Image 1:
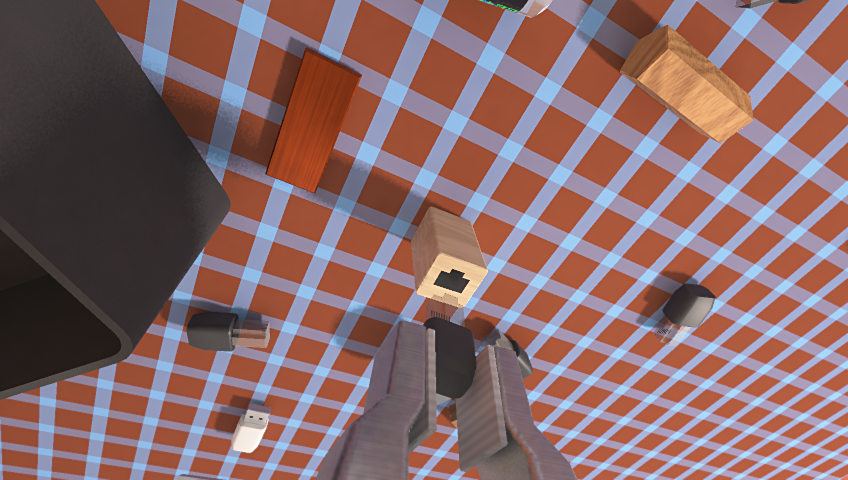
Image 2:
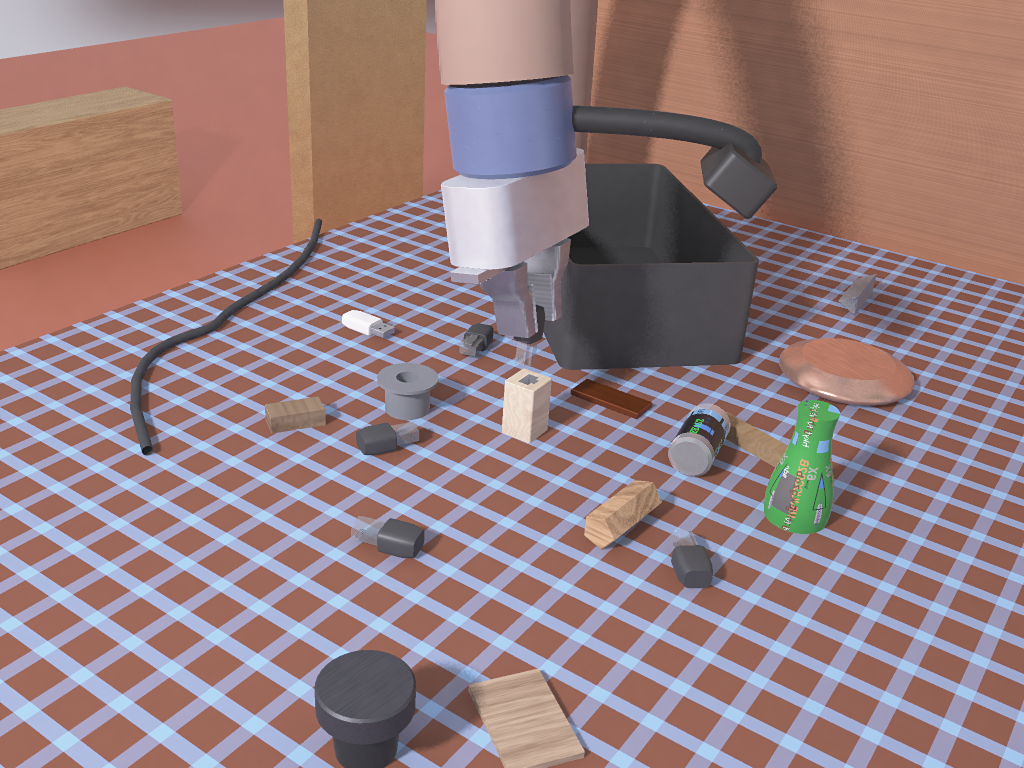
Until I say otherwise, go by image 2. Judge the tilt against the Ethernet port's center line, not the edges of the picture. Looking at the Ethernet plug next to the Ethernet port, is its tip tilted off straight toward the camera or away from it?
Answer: Its tip is tilted off toward the camera.
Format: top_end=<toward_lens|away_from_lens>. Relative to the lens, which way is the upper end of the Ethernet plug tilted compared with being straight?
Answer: top_end=away_from_lens
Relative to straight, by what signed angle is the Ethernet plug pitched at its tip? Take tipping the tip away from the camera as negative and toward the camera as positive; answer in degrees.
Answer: +6°
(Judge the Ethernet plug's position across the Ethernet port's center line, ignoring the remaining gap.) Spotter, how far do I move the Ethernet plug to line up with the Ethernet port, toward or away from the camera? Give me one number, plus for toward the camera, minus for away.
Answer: +3.9 mm
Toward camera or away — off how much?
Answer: 3.9 mm away from the camera.
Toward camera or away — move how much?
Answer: 3.9 mm toward the camera.
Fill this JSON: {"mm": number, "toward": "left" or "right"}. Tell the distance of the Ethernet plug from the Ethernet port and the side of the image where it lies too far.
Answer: {"mm": 3.1, "toward": "left"}
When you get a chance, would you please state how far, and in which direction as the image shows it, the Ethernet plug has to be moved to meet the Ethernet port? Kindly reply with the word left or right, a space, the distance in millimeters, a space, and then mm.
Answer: right 3.1 mm
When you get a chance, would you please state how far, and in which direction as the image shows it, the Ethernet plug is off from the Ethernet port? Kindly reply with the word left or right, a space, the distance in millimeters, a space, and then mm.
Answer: left 3.1 mm
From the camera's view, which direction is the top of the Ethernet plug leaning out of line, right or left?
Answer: Right
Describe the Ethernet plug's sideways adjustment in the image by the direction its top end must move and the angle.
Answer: Left, 4°
